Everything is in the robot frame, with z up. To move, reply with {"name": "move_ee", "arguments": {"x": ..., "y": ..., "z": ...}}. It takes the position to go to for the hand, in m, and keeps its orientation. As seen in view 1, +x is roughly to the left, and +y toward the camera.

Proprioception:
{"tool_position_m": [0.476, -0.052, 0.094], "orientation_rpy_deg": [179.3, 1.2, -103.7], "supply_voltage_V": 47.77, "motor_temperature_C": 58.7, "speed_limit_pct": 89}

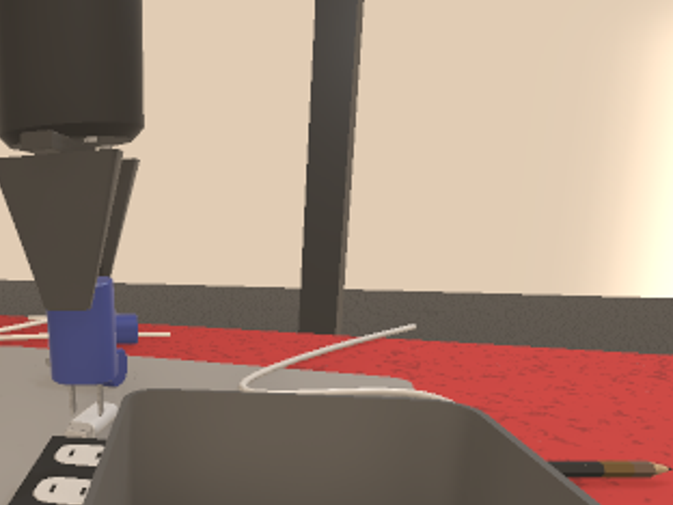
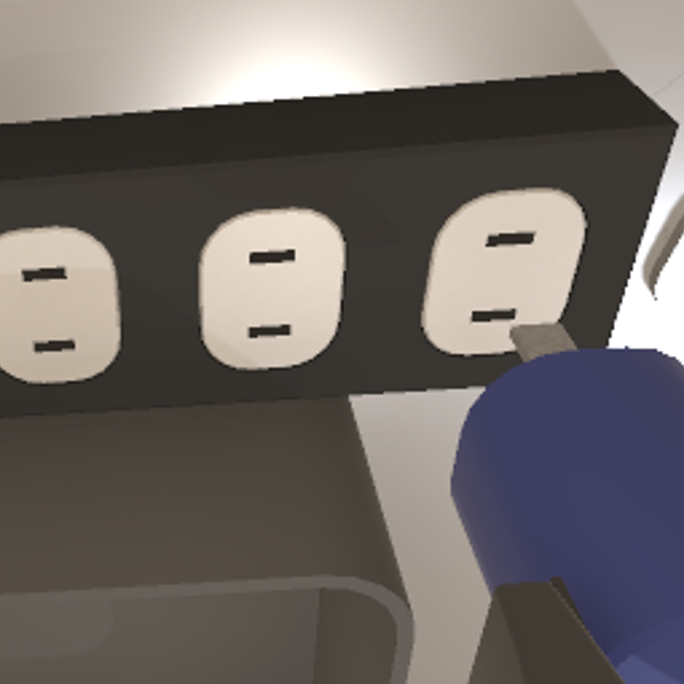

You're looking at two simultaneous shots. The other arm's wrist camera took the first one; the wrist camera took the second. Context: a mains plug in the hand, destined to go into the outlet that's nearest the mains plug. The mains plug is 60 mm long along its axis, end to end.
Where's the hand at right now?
[0.476, -0.052, 0.094]
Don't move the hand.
{"name": "move_ee", "arguments": {"x": 0.476, "y": -0.052, "z": 0.094}}
